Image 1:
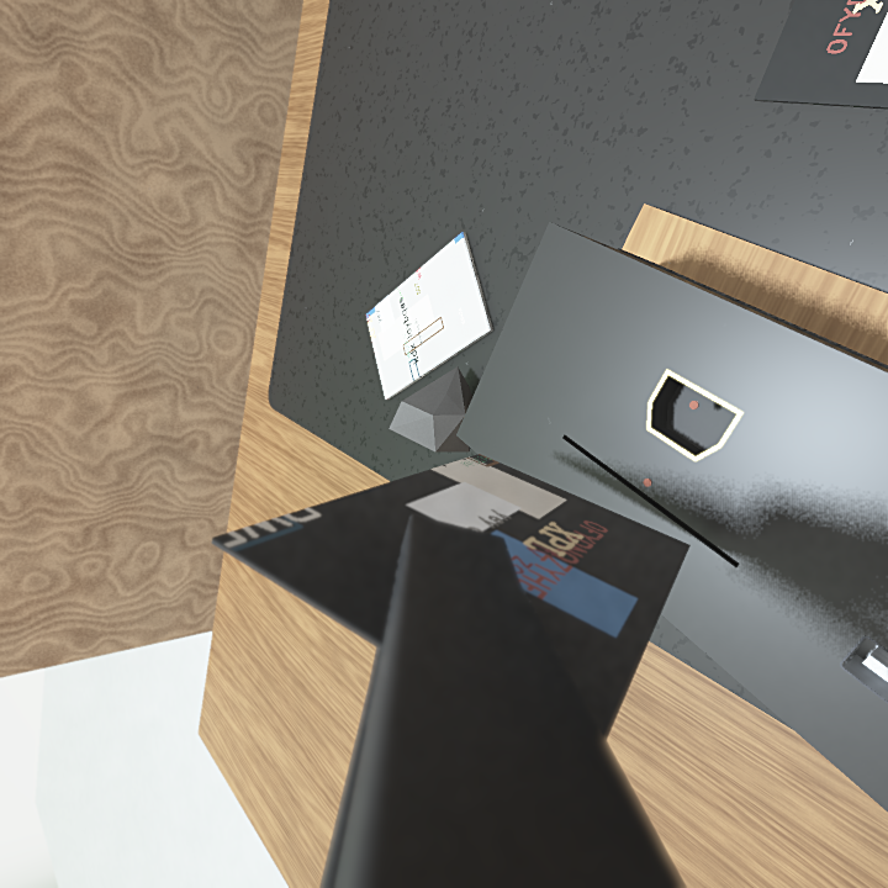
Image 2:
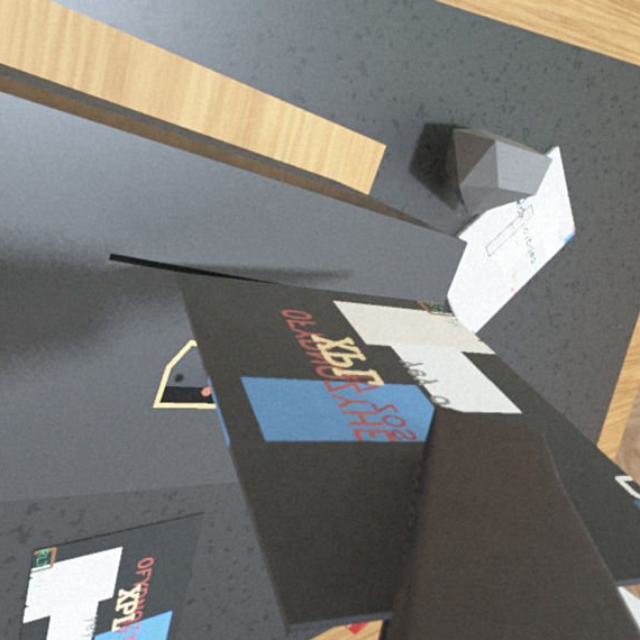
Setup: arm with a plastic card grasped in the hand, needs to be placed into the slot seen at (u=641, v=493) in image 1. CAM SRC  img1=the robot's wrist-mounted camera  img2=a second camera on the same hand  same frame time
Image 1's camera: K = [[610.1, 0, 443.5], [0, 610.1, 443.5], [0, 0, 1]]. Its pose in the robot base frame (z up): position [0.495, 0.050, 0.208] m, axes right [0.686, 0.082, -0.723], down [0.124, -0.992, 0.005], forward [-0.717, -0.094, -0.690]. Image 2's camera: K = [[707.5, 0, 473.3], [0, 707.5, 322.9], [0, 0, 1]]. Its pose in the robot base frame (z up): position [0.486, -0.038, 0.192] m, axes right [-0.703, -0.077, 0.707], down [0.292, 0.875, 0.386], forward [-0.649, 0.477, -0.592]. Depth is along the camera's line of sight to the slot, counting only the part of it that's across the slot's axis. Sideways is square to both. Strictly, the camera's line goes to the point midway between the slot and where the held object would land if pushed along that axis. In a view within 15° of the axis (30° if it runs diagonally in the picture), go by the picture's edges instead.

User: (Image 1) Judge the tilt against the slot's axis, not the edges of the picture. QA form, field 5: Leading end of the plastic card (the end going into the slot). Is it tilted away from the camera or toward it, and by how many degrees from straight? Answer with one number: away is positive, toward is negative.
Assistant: 17°
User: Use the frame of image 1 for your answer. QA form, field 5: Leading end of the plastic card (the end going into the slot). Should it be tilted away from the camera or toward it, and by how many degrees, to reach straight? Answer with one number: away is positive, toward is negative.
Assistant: -17°
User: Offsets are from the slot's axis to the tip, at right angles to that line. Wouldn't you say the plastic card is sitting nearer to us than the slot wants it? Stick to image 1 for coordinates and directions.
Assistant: No
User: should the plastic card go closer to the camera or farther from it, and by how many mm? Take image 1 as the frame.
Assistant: closer to the camera, 8.2 mm
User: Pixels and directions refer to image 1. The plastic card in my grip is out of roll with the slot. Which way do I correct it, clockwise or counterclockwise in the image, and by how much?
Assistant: Clockwise, by 9°.
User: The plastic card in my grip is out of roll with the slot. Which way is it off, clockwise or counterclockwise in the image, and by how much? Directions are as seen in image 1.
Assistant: Counterclockwise, by 9°.
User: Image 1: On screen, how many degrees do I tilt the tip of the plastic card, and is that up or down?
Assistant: 9°, down
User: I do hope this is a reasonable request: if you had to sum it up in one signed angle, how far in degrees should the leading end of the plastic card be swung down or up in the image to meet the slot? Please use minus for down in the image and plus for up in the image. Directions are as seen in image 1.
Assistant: -9°
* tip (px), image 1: [576, 497]
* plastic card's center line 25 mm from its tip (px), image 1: [542, 521]
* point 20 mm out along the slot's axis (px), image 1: [596, 499]
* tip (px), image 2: [320, 290]
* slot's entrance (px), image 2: [243, 280]
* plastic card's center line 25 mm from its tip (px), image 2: [360, 343]
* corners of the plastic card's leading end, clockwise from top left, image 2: [183, 272], [434, 302], [433, 306], [183, 277]
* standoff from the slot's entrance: 15.5 mm
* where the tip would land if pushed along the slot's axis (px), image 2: [277, 264]
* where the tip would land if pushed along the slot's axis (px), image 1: [611, 493]
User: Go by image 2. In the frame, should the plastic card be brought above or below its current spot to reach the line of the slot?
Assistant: Below
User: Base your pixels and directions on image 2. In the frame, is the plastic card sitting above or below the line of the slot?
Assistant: Above
